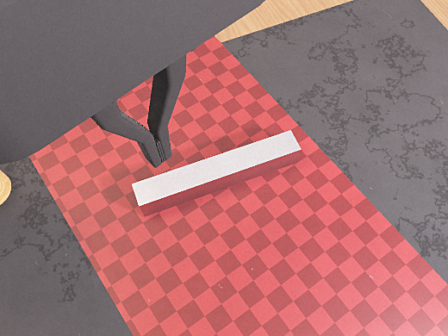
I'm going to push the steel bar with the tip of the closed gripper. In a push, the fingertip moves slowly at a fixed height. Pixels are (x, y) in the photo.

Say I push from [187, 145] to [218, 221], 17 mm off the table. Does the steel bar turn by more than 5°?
Yes.
